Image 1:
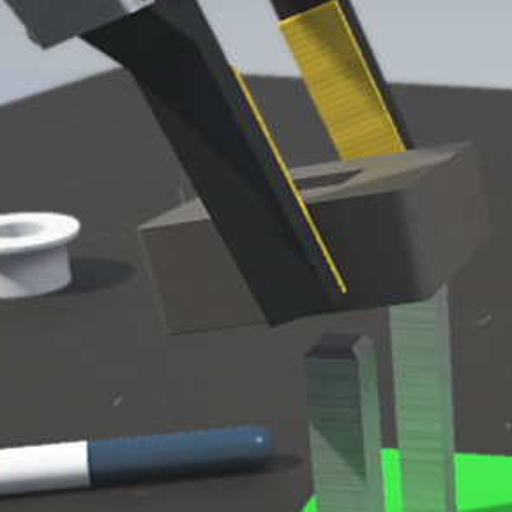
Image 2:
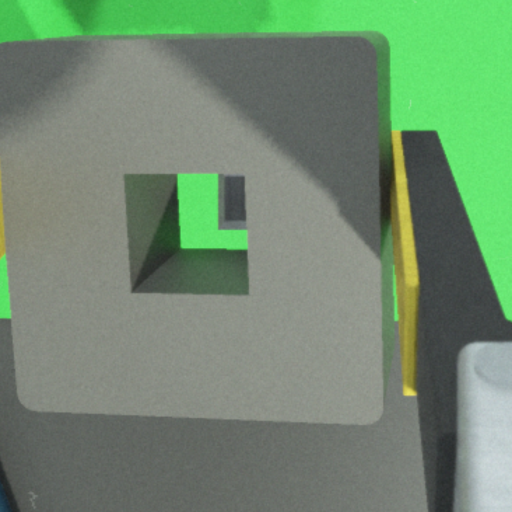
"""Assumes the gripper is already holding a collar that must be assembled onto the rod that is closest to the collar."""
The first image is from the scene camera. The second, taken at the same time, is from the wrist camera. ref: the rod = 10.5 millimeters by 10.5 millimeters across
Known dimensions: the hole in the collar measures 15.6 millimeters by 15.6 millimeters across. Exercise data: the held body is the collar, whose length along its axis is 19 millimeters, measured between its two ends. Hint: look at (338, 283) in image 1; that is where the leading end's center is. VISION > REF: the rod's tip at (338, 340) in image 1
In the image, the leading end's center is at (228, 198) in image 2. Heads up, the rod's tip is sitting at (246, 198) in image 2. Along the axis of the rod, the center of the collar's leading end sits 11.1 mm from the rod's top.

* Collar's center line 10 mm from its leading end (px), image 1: (326, 230)
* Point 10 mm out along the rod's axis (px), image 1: (334, 289)
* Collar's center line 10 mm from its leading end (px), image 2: (208, 215)
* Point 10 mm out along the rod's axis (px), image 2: (233, 202)
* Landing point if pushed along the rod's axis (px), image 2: (244, 194)
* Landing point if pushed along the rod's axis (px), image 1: (342, 340)
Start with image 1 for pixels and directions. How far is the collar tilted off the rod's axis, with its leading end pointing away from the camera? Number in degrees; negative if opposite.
-6.9
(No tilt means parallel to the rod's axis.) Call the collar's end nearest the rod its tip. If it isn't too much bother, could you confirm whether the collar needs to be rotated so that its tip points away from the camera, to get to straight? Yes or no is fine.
Yes
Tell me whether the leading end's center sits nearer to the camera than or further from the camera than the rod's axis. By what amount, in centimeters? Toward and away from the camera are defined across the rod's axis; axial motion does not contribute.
0.0 cm
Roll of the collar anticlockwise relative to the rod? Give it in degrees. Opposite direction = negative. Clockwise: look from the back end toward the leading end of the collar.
0.0
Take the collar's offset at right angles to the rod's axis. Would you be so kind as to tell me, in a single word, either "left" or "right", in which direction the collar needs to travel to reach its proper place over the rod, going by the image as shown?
left
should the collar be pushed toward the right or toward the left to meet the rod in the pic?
toward the left
